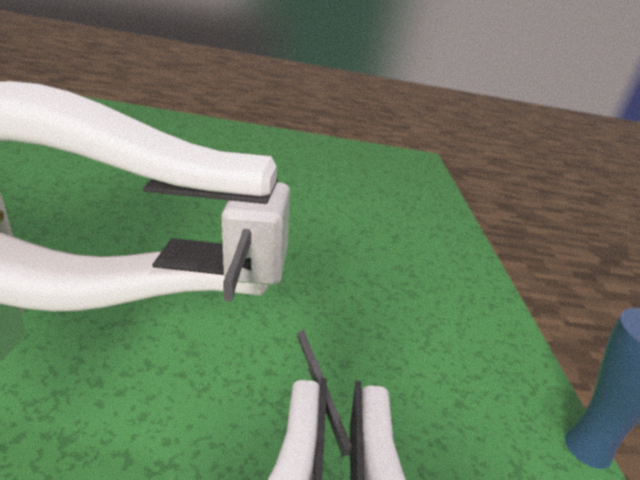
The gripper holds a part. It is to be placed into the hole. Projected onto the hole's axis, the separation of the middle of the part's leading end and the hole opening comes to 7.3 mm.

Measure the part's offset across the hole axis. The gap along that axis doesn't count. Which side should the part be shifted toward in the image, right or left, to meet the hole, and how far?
Left, 20.2 mm

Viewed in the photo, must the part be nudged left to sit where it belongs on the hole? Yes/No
Yes

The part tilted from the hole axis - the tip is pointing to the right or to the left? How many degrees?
left, 28°

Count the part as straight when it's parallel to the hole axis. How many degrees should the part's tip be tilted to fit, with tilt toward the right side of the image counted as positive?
28°

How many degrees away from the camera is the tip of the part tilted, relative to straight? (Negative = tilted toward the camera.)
-17°

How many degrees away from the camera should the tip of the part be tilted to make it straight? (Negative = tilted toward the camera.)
17°

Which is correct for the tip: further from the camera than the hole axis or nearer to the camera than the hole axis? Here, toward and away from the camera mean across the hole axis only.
further

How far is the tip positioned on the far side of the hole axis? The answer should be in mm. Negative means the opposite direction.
16.2
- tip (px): [300, 333]
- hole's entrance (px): [246, 263]
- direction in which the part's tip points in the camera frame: [-0.36, -0.74, 0.57]
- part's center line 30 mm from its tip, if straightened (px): [290, 410]
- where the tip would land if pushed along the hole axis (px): [302, 318]
